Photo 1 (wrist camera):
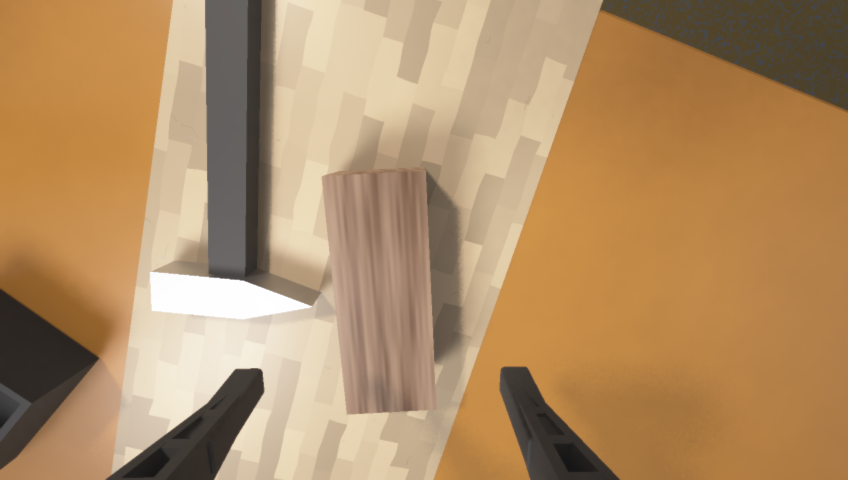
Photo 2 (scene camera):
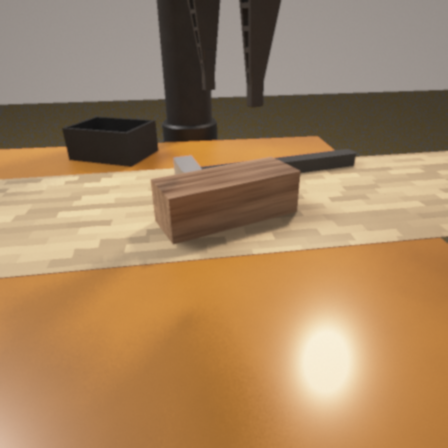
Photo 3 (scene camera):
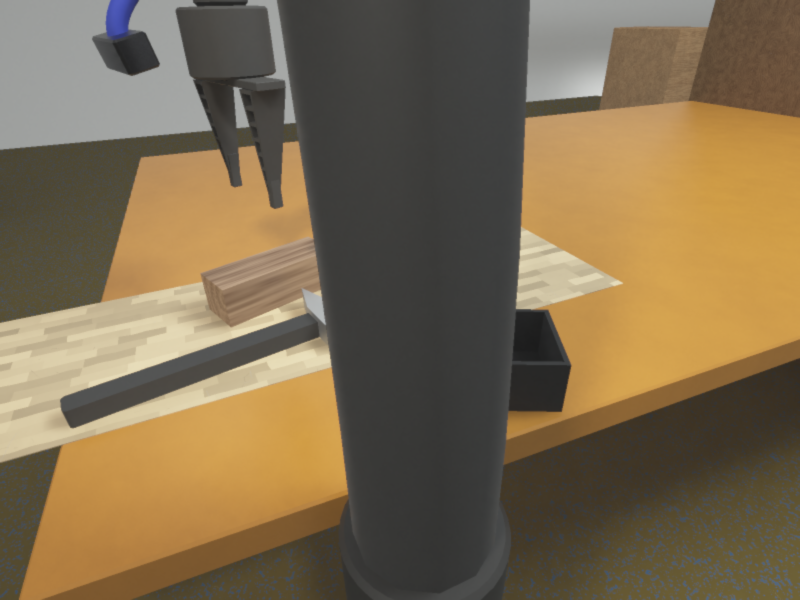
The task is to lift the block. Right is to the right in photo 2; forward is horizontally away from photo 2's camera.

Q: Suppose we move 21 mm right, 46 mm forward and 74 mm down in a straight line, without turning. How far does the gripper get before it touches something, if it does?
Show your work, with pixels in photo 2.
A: Path of the gripper's tip: (229, 96) to (251, 167)
Height above the table: 106 mm to 32 mm
After 81 mm, a finger hits the block at (269, 177).
Answer: About 81 mm
